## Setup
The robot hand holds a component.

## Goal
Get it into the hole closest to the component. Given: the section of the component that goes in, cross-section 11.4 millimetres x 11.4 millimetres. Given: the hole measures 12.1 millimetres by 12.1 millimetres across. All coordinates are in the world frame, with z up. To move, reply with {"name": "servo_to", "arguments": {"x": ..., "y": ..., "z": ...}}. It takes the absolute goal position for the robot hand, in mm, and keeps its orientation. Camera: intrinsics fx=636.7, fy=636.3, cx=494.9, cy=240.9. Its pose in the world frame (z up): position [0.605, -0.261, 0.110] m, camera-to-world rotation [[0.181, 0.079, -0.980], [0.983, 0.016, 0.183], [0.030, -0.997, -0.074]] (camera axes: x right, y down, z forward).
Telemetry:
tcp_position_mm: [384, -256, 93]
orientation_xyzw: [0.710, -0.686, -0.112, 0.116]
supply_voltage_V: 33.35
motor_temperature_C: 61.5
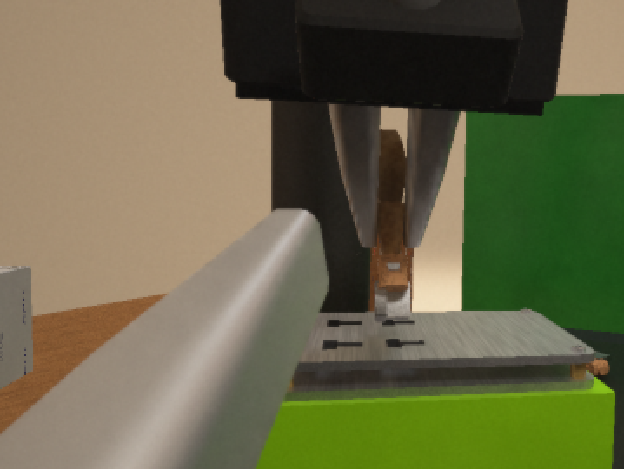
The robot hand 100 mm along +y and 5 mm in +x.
{"name": "servo_to", "arguments": {"x": 389, "y": -156, "z": 93}}
